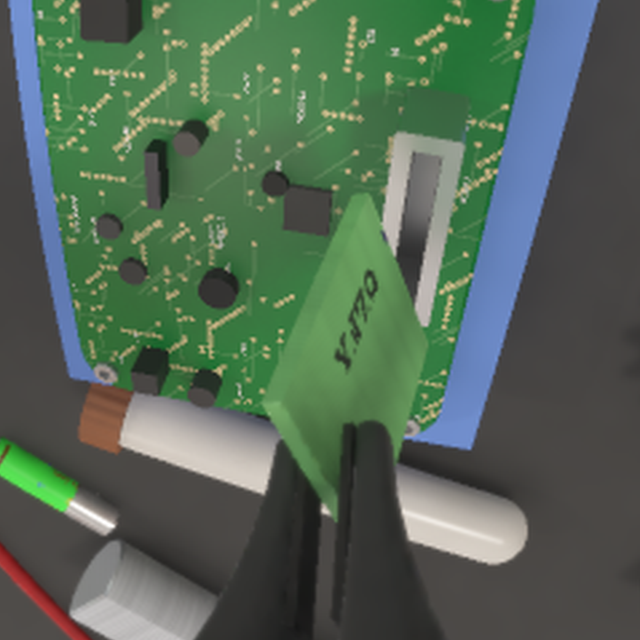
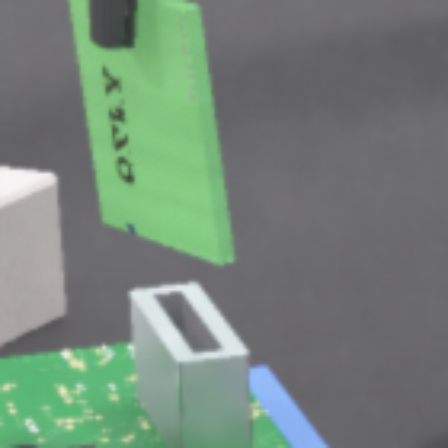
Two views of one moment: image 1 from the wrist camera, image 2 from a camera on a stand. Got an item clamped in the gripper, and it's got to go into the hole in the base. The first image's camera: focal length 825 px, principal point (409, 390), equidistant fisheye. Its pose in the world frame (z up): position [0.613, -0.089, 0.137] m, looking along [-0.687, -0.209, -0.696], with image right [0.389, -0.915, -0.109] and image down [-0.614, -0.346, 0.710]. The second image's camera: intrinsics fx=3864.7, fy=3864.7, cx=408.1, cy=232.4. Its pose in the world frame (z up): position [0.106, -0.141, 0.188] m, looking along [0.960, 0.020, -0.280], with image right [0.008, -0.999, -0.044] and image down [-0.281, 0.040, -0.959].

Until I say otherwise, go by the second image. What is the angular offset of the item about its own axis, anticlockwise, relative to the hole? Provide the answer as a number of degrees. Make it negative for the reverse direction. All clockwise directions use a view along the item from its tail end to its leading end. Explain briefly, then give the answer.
Across its leading end, its midline runs from (160, 244) to (174, 238)
Matched to the hole, that would run from (159, 243) to (176, 239)
So it's rolled about 25° anticlockwise
Answer: 25
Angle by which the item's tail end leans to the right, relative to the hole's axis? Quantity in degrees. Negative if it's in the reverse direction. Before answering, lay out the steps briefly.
Leading end at (167, 241)
20 mm back along its center line: (145, 85)
If it were straight, that would be at (157, 80)
The difference has a component of 12.6 px to the left
At about 8.43 px/mm, that's 12.6 / 8.43 = 1.5 mm
Its tail end leans asin(1.5 / 20) = 4° that way, so its leading end points to the right
Answer: -4
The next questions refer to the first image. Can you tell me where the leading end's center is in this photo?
(393, 273)
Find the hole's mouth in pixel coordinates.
(413, 237)
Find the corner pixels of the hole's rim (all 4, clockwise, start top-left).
(412, 151), (443, 156), (413, 312), (387, 308)
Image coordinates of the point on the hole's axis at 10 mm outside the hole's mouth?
(404, 283)
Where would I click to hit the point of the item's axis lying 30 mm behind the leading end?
(326, 470)
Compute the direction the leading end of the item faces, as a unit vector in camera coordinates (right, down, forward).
[0.20, -0.74, 0.65]
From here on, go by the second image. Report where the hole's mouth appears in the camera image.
(187, 321)
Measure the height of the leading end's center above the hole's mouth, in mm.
9.9 mm
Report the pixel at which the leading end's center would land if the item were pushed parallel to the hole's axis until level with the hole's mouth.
(172, 320)
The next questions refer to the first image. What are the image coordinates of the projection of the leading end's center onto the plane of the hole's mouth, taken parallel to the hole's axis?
(402, 227)
